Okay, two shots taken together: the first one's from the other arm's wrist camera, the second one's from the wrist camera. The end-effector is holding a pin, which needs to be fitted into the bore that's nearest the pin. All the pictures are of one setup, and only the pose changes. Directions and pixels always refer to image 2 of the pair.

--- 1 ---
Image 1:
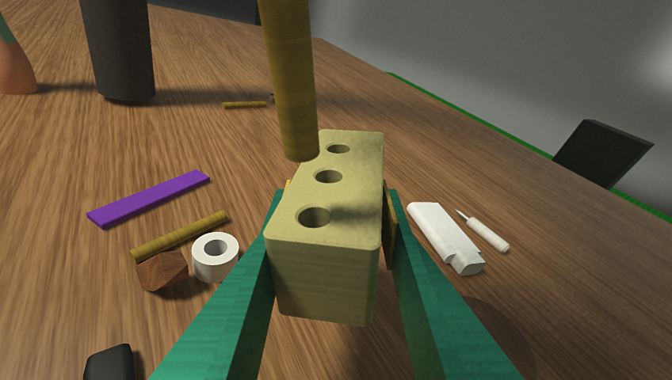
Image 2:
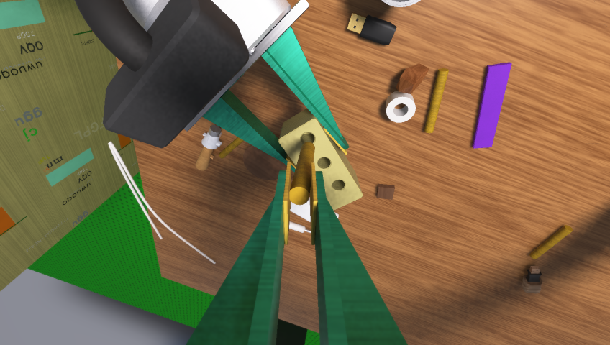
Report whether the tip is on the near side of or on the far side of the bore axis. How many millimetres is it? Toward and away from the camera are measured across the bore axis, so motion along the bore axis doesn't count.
3 mm to the near side

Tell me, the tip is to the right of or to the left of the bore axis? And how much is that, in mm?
0 mm

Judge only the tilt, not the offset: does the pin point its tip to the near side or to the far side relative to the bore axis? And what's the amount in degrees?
6.0° to the far side

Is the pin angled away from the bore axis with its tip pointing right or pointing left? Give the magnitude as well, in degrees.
3.6° right

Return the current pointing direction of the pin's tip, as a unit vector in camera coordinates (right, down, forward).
[0.07, -0.40, 0.91]

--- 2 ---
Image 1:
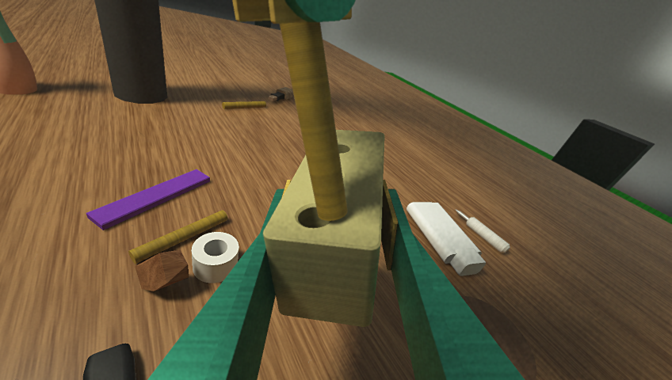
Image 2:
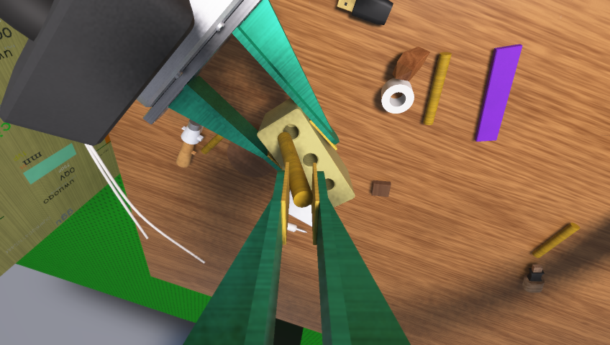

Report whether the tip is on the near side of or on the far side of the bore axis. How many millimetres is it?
4 mm to the far side

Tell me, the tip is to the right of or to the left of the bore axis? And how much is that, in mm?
3 mm left

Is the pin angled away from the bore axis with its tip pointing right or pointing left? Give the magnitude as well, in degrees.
11.1° left

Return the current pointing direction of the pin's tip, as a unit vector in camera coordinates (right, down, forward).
[-0.20, -0.52, 0.83]
